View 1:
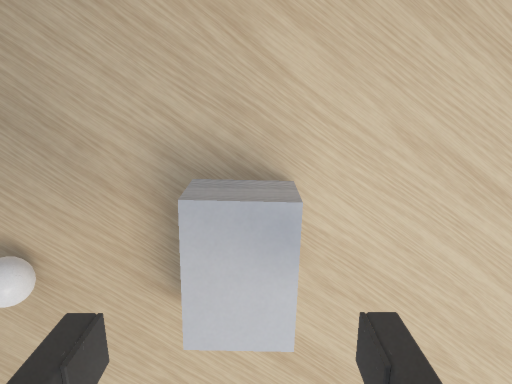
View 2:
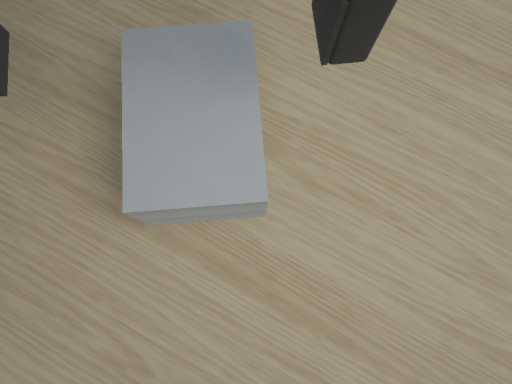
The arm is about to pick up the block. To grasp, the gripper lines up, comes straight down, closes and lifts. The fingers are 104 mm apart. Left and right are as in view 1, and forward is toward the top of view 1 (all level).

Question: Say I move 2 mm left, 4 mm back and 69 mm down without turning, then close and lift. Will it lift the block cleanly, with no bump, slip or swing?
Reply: Yes.
